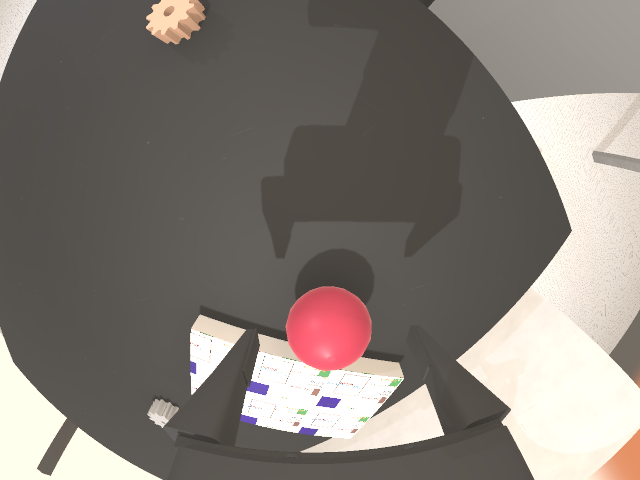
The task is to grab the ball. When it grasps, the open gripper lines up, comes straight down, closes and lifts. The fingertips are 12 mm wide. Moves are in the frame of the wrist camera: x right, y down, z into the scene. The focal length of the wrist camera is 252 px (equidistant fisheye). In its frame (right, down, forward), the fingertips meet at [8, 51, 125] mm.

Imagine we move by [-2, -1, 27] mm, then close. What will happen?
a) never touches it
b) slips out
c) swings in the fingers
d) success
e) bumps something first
d
